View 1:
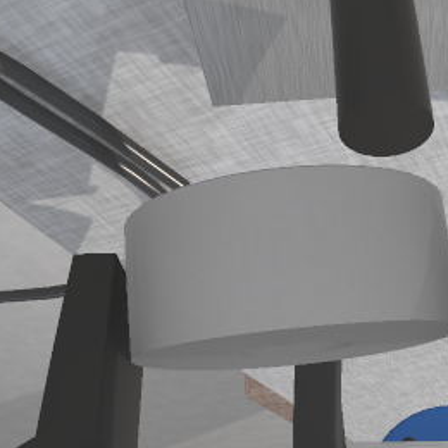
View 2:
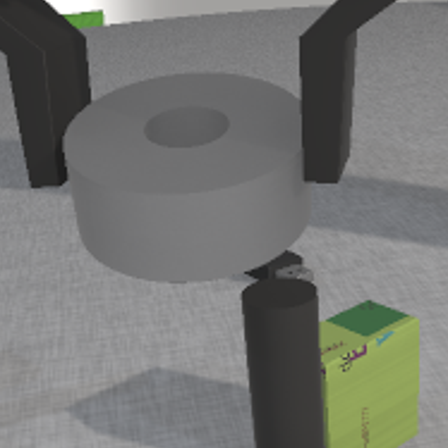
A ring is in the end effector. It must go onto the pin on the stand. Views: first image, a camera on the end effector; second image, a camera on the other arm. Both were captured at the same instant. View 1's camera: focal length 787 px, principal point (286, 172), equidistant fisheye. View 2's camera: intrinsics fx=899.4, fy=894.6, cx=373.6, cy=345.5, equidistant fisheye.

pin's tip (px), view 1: (386, 129)
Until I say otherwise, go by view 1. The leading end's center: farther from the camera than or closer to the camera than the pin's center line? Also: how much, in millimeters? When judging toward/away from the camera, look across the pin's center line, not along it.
2.2 mm closer
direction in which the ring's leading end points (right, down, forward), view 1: [-0.10, -0.94, 0.33]
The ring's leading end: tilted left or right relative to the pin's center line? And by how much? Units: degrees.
3.8 degrees left
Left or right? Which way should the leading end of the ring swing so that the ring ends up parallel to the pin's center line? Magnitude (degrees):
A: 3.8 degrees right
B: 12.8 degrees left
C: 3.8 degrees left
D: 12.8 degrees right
A
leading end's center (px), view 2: (194, 210)
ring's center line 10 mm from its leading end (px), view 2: (190, 168)
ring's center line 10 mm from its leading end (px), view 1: (290, 285)
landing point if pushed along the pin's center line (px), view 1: (282, 127)
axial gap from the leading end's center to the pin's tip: 17.5 mm
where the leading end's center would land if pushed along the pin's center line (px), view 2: (201, 288)
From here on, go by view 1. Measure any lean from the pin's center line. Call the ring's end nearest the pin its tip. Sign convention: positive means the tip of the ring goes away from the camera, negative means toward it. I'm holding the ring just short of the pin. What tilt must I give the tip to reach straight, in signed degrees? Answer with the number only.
15.2
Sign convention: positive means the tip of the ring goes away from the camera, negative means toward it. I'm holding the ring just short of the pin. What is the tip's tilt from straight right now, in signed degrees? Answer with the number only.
-15.2
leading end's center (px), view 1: (283, 219)
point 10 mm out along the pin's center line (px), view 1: (391, 179)
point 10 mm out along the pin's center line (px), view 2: (276, 247)
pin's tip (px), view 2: (279, 292)
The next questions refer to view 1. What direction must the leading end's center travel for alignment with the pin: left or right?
right
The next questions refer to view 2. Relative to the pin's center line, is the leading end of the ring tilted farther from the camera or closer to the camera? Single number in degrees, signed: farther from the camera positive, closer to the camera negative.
15.6
